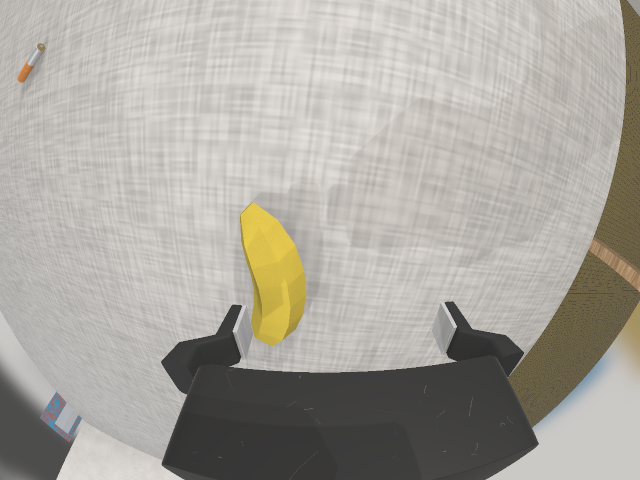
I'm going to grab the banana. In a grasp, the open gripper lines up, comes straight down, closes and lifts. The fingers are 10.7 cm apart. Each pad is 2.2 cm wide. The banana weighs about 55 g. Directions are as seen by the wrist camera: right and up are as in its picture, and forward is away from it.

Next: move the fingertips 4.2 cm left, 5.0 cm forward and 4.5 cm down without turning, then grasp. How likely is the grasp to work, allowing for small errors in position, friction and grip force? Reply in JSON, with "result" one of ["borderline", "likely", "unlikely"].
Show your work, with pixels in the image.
Open fingertips: (220, 350) and (352, 355)
Their height above the table: 1.2 cm
Way in: clear.
Between the pads: nothing. They close 0.4 cm to the side of it.
Answer: {"result": "unlikely"}

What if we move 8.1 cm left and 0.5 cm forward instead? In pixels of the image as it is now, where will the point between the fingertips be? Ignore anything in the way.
(208, 314)

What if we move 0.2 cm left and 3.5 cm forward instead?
(337, 306)
